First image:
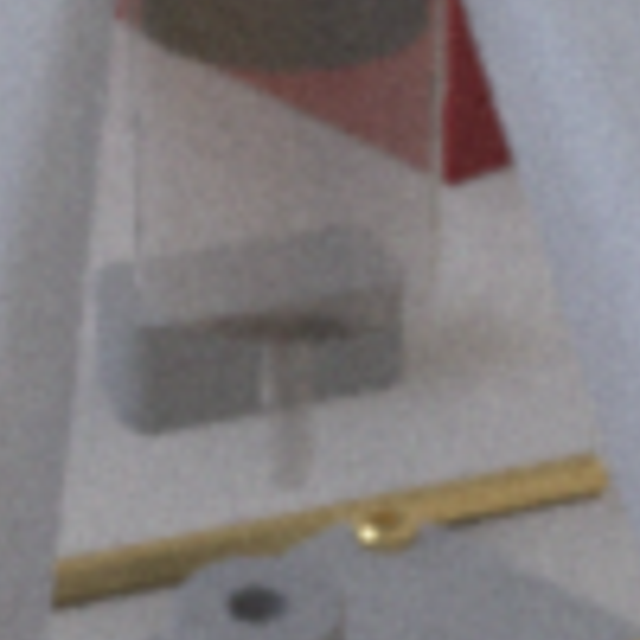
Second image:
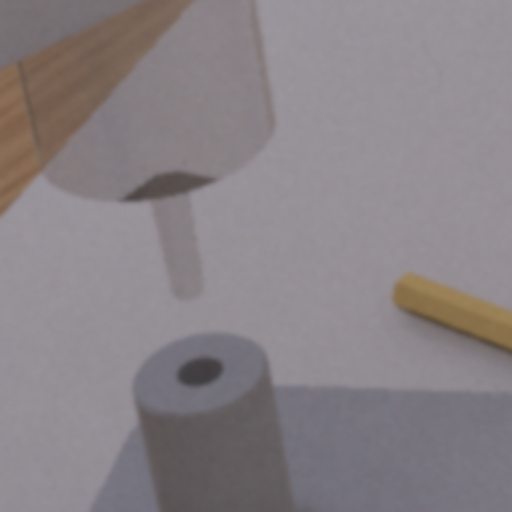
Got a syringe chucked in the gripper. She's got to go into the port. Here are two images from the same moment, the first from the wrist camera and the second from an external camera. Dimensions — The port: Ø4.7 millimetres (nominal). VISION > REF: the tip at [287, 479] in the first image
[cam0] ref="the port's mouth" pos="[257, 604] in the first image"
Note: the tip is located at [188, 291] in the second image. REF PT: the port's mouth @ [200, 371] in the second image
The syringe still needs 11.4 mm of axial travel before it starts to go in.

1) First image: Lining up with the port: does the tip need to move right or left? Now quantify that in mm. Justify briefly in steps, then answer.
Tip at [287, 479], port at [257, 604]
Gap along the axis ≈ 11.4 mm
Pushed straight in, it lands at [288, 607]
Its miss has a component of 31.3 px right
Scale that way ≈ 12.92 px/mm
Offset = 31.3 / 12.92 = 2.4 mm
Answer: left, 2.4 mm

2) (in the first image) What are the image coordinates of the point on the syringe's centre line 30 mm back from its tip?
[285, 114]

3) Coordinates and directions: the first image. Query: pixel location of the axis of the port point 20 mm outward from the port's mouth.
[254, 376]

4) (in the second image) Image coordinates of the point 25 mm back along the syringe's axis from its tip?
[144, 69]

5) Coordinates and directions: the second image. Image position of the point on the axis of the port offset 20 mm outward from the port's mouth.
[166, 205]

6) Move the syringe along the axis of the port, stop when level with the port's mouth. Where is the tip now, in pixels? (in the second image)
[207, 384]
